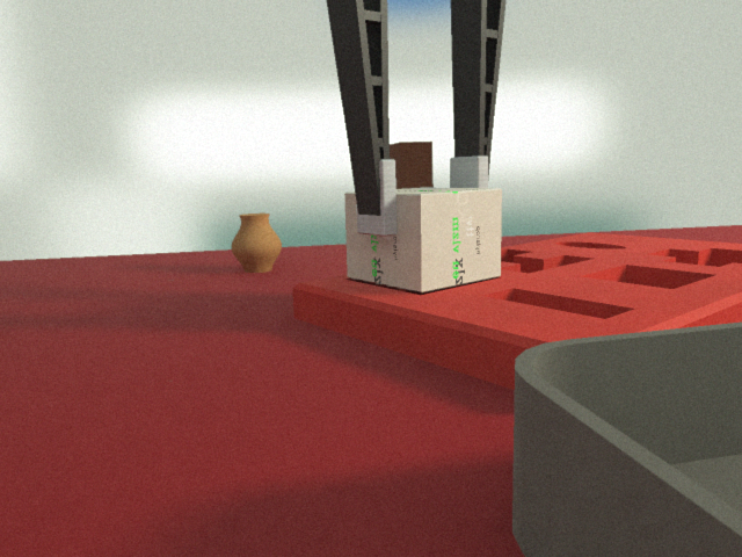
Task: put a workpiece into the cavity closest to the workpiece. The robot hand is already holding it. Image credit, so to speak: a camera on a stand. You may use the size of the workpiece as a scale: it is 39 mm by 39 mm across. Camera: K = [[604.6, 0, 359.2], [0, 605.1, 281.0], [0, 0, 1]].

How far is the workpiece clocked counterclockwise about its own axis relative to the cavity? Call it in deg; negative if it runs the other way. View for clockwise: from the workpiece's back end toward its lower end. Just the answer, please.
0
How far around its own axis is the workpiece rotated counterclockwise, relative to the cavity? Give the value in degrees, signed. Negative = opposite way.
0
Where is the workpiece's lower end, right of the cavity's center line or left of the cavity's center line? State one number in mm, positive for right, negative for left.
0
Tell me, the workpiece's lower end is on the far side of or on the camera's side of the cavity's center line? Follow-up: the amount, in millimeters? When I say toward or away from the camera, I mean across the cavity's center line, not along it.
Hard to tell from this view: somewhere between 6 mm to the camera's side and 4 mm to the far side. A closer look or another angle would help.
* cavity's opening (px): (421, 278)
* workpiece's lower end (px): (422, 277)
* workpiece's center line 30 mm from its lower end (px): (422, 193)
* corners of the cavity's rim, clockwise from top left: (344, 279), (422, 265), (501, 277), (420, 295)
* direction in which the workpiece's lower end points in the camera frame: [0.03, 0.98, 0.19]
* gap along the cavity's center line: 0 mm
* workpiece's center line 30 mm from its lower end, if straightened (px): (421, 193)
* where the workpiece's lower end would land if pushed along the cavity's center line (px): (422, 278)
